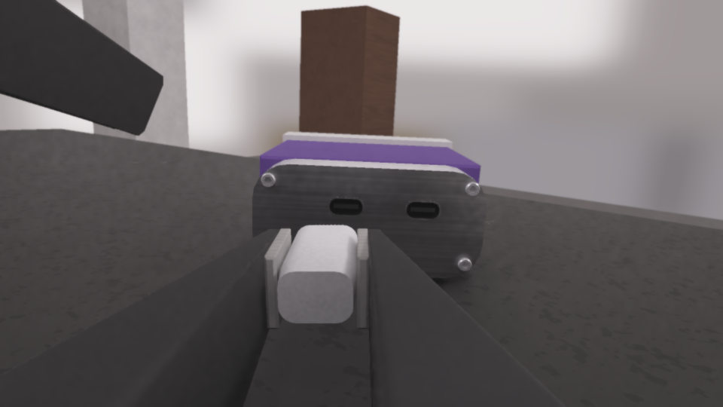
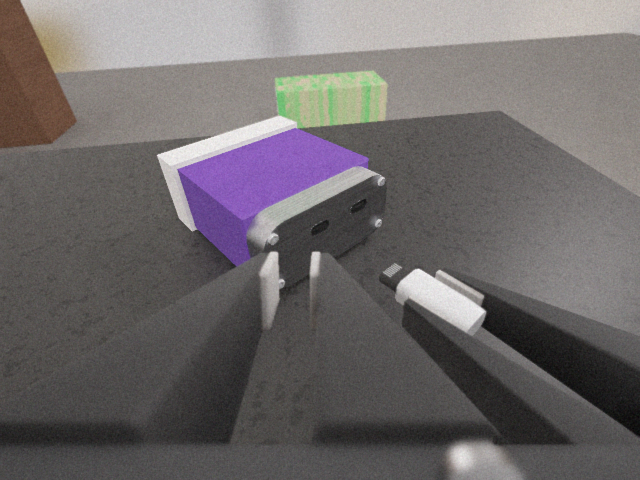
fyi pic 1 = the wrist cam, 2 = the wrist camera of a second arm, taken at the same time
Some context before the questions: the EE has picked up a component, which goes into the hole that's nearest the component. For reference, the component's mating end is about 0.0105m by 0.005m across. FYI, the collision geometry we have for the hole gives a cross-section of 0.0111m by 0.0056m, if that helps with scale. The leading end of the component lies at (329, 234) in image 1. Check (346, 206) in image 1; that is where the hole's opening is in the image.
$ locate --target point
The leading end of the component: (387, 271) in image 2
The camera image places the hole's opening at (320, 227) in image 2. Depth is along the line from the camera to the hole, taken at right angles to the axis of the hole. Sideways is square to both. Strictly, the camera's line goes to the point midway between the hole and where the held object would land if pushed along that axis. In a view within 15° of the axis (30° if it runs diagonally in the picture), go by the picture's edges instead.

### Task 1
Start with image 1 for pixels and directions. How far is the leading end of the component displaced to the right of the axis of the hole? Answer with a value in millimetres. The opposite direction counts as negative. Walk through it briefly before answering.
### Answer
Tip at (329, 234), hole at (346, 206)
Gap along the axis ≈ 42.8 mm
Pushed straight in, it lands at (337, 197)
Its miss has a component of 8.1 px to the left
Scale that way ≈ 2.98 px/mm
Offset = 8.1 / 2.98 = 2.7 mm
So: -2.7
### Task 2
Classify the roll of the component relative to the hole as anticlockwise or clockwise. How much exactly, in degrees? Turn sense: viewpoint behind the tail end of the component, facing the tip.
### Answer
3 degrees anticlockwise
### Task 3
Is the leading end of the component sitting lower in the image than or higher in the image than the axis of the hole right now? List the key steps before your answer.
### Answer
Tip at (329, 234), hole at (346, 206)
Gap along the axis ≈ 42.8 mm
Pushed straight in, it lands at (337, 197)
Its miss has a component of 9.7 px toward the top of the picture
Scale that way ≈ 2.91 px/mm
Offset = 9.7 / 2.91 = 3.3 mm
So: Higher
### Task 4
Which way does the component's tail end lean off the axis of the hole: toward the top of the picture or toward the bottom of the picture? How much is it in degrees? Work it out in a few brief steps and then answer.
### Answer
Tip at (329, 234)
30 mm back along its center line: (318, 282)
If it were straight, that would be at (318, 283)
The difference has a component of 0.2 px toward the top of the picture
At about 5.23 px/mm, that's 0.2 / 5.23 = 0.0 mm
Its tail end leans asin(0.0 / 30) = 0° that way
So: 0 degrees
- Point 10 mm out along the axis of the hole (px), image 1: (345, 214)
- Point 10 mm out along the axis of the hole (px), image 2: (334, 237)
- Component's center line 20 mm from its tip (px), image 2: (431, 300)
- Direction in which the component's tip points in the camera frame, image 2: [-0.66, -0.44, 0.61]
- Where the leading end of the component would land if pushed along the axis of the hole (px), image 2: (315, 224)
